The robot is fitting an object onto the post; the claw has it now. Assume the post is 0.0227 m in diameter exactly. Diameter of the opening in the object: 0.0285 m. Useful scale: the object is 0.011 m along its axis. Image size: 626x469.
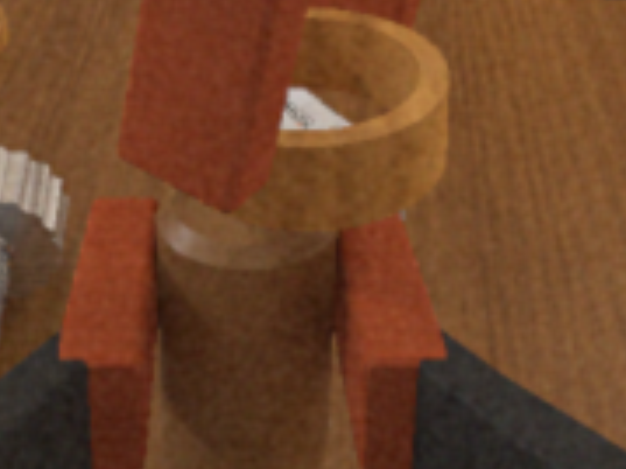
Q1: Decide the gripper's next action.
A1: Swing the object's rear end 3° right and 5° away from the camera, pivoting on its leading end. Move the object 7 mm left and 4 mm towards the camera. Then push it straight on.
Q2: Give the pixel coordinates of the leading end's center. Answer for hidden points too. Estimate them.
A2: (305, 144)
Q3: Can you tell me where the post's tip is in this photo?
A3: (246, 200)
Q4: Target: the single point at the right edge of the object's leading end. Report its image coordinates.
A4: (444, 143)
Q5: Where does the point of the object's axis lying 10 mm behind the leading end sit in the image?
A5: (303, 75)
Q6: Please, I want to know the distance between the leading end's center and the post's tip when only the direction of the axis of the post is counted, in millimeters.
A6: 6
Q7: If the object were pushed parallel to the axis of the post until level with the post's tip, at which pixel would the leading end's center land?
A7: (304, 184)
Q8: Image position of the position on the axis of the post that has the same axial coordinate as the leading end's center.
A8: (246, 159)
